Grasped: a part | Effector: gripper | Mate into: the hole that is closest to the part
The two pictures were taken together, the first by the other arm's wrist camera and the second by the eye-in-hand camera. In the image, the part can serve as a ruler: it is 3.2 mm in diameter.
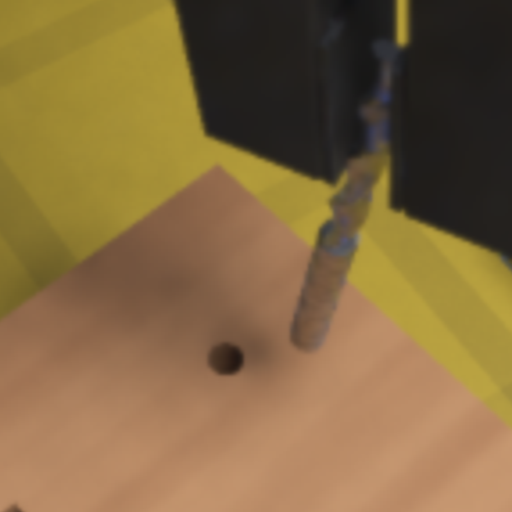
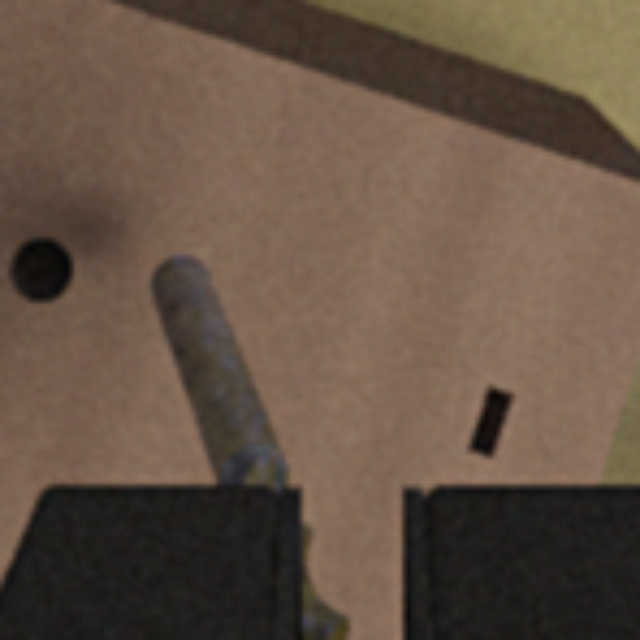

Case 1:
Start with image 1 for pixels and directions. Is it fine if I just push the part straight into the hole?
No. Swing the part's back end 3 degrees left and 12 degrees away from the camera, pivoting on its leading end. Move the part 7.1 mm left and 1.9 mm away from the camera. Then push it straight in.
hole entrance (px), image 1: (225, 359)
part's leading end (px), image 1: (306, 336)
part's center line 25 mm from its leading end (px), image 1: (341, 228)
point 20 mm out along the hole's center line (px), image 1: (233, 237)
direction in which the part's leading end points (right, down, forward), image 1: [0.00, 0.37, 0.93]
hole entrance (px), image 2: (41, 270)
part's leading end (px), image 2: (179, 282)
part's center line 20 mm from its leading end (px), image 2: (242, 447)
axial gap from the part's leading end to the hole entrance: 8.7 mm
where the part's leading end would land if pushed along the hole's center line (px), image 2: (177, 249)
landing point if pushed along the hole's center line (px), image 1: (300, 385)

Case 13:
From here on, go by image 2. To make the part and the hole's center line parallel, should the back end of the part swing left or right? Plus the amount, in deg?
left, 7 degrees

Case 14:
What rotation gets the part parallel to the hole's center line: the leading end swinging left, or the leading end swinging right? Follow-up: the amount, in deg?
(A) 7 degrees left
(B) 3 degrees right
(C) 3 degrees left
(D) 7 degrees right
D
